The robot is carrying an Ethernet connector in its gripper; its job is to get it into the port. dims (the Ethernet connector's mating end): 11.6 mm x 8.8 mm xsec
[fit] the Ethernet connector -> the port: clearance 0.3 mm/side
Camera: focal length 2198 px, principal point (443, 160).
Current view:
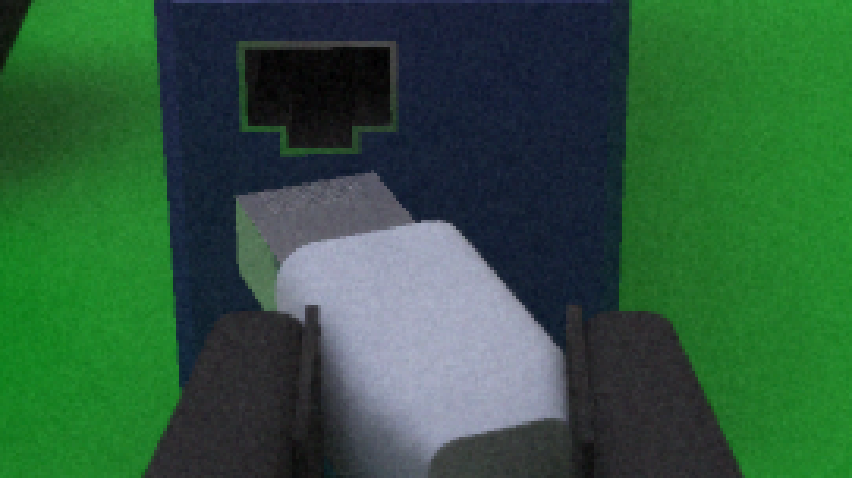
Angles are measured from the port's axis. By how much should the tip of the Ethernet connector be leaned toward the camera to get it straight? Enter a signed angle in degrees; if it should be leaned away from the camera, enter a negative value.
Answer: 3°
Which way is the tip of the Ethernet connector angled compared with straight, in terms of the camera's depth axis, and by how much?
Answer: Away from the camera, 3°
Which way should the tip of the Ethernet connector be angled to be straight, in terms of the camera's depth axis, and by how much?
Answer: Toward the camera, 3°
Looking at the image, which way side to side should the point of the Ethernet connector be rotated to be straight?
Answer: Right
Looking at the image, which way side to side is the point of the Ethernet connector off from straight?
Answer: Left
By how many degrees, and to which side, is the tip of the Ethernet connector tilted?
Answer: 21° to the left
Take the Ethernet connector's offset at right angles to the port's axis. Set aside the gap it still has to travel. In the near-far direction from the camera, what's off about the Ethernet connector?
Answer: It's too far from the camera.
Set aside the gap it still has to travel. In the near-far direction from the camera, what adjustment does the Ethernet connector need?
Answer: Move it nearer the camera.
